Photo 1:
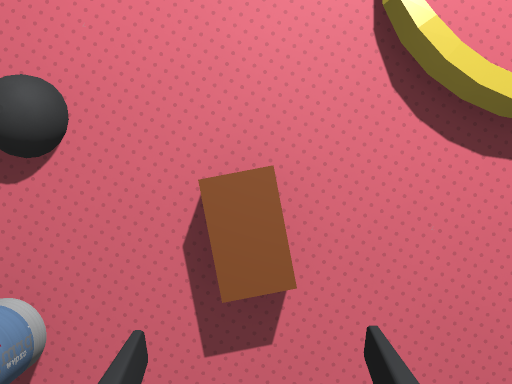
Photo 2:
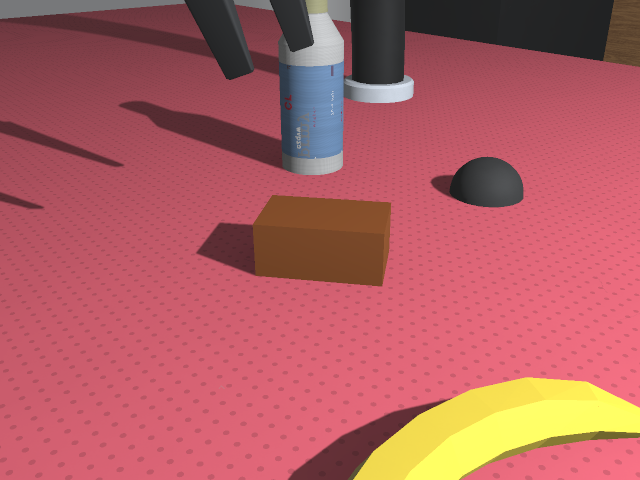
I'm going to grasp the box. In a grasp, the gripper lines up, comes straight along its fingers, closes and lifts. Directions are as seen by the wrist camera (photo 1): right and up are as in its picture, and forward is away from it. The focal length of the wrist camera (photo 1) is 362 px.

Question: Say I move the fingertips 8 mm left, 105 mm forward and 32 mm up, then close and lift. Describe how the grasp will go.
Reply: It's held firmly, and lifts cleanly.
